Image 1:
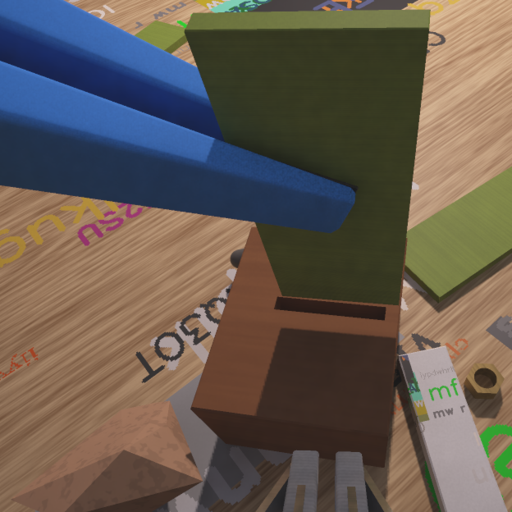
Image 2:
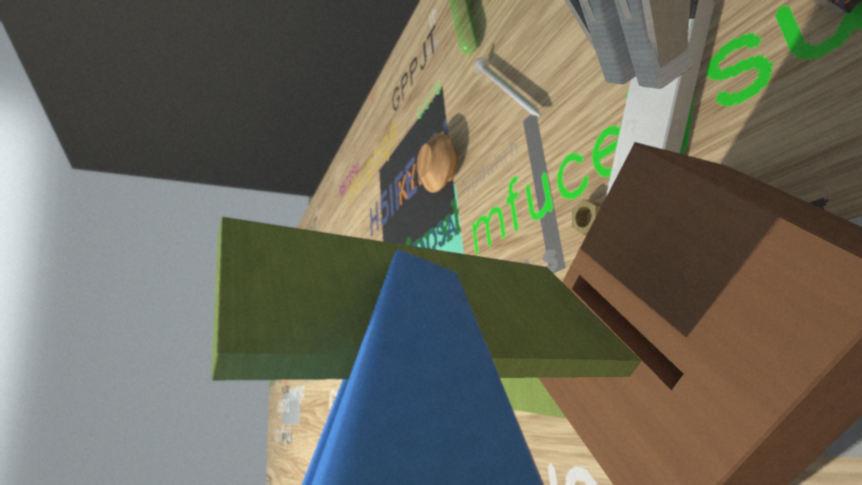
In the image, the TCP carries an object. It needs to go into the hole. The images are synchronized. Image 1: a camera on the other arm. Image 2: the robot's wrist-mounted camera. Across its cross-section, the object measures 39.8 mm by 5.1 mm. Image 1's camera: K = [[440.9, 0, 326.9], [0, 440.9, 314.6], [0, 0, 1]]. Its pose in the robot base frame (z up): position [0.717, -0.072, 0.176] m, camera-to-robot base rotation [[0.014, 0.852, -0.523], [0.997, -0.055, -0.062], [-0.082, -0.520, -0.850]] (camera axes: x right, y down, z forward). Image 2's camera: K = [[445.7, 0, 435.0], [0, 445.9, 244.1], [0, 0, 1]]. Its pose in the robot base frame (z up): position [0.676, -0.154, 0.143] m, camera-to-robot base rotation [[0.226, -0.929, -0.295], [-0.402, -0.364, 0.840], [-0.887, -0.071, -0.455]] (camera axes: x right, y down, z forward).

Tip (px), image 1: (340, 294)
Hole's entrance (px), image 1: (329, 308)
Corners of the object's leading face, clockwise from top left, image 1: (285, 283), (399, 292), (398, 305), (282, 296)
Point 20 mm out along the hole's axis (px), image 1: (324, 275)
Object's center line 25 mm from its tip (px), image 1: (334, 251)
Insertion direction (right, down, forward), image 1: [0.08, 0.52, 0.85]
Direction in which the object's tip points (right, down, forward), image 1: [0.09, 0.45, 0.89]
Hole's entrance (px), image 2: (620, 325)
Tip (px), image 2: (583, 315)
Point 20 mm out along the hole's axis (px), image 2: (564, 326)
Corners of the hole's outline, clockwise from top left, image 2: (579, 274), (684, 373), (671, 390), (571, 288)
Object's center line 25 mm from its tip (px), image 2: (511, 308)
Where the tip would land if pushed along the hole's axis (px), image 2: (608, 315)
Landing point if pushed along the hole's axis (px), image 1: (341, 309)
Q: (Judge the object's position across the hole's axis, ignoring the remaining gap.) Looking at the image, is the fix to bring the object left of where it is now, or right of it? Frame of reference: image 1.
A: The fix is to bring it left.
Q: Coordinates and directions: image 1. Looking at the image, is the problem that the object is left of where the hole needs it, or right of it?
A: It's right of it.
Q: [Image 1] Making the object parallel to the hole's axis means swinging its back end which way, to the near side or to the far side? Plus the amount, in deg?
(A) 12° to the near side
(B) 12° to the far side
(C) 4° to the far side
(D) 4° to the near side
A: C
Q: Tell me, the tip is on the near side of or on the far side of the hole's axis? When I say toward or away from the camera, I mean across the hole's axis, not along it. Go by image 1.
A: Near side
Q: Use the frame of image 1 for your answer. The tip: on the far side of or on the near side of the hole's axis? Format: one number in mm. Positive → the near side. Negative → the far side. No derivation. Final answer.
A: 1
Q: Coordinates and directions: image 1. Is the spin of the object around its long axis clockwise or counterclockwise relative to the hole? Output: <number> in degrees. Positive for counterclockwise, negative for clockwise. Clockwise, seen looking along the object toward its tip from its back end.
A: 1
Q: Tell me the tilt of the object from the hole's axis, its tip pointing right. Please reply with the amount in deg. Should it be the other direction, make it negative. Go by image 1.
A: 1
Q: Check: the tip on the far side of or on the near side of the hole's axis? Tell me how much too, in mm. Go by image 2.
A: Far side, 4 mm
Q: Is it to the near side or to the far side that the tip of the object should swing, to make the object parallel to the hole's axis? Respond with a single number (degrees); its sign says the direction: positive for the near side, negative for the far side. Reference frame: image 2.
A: 3
